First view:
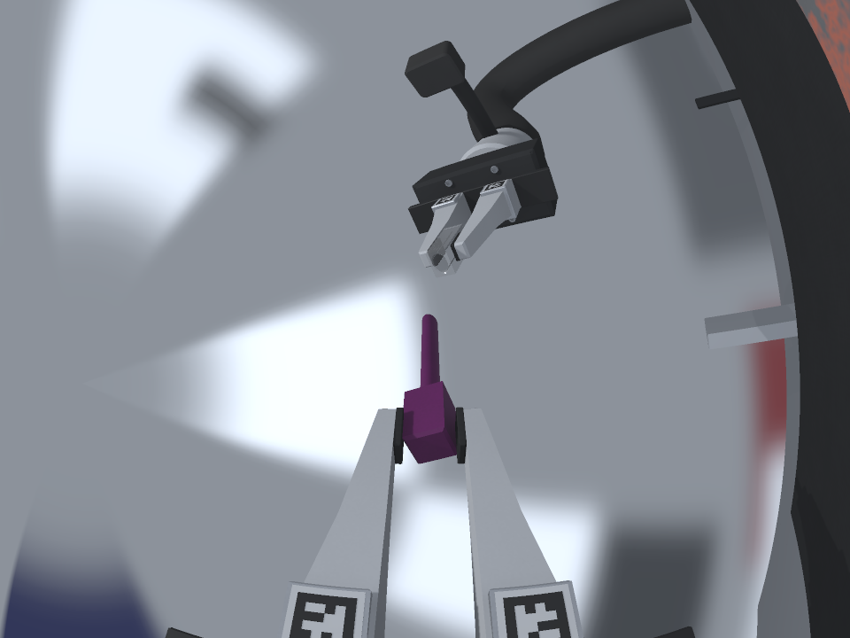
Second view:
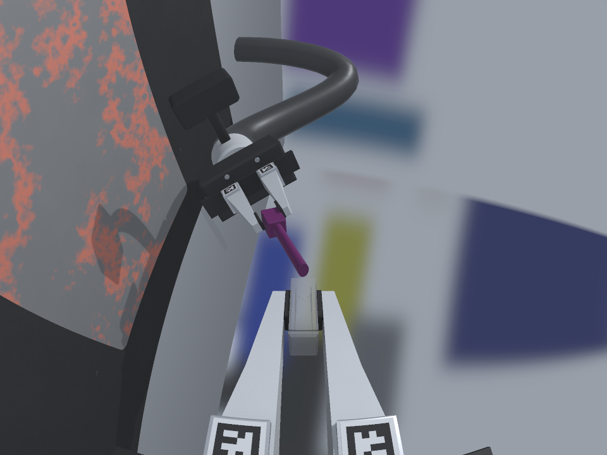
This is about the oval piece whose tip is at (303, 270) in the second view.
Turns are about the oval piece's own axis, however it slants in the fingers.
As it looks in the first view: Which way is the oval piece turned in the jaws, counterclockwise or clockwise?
Counterclockwise
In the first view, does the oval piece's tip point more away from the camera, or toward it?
Away
